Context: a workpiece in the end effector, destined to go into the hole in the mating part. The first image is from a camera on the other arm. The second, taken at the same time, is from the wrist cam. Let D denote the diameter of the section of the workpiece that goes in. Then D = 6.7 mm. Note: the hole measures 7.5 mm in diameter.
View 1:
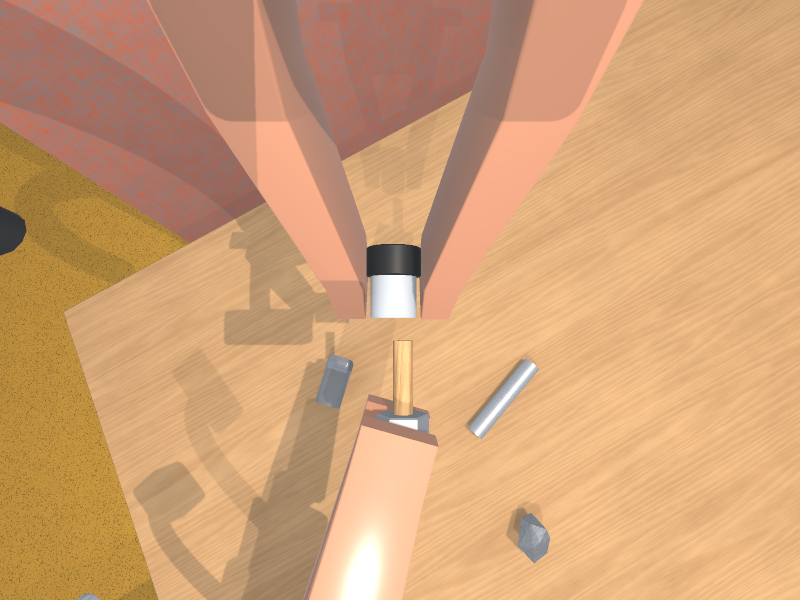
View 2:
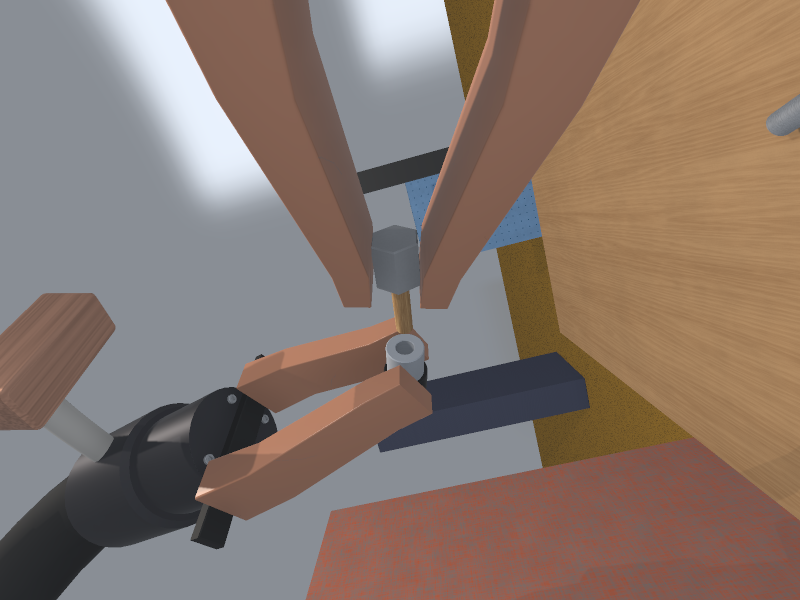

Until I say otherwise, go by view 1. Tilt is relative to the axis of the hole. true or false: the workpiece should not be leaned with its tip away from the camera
true
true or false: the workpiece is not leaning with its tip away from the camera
false
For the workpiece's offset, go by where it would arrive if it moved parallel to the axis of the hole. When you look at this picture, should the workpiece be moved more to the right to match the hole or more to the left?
left
